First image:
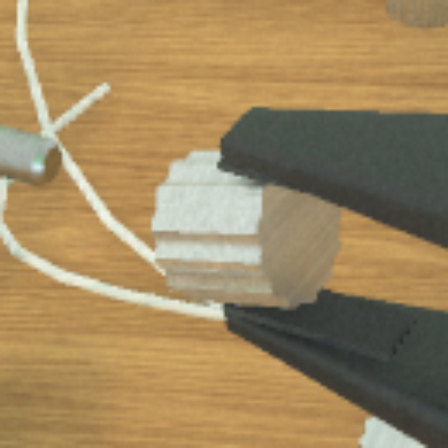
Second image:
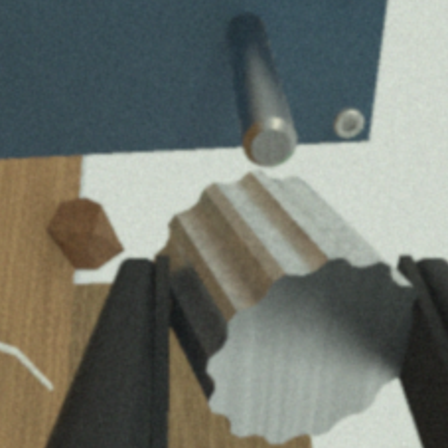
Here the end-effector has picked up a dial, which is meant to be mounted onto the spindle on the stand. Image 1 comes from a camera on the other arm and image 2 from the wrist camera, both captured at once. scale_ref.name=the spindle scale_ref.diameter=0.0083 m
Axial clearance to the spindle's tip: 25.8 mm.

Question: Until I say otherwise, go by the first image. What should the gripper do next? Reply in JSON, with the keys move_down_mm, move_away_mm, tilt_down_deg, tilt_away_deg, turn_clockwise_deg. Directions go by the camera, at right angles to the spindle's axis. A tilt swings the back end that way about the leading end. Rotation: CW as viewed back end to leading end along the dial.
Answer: {"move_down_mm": -3.4, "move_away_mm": -5.0, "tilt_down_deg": 11, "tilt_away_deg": 14, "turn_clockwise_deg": 0}
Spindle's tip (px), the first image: [52, 164]
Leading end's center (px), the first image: [197, 226]
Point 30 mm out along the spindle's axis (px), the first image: [214, 208]
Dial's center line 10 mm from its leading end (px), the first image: [248, 227]
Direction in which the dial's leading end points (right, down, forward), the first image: [-0.80, -0.08, 0.59]
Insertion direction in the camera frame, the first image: [-0.89, -0.27, 0.37]
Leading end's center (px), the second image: [244, 259]
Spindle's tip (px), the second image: [270, 147]
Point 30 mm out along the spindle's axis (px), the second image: [297, 268]
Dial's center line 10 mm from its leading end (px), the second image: [277, 304]
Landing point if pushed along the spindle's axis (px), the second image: [231, 157]
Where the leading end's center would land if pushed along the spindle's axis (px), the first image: [61, 188]

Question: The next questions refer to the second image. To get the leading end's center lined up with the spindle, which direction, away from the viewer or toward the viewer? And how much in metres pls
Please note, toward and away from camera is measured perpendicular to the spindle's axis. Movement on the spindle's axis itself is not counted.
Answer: 0.0004 m toward
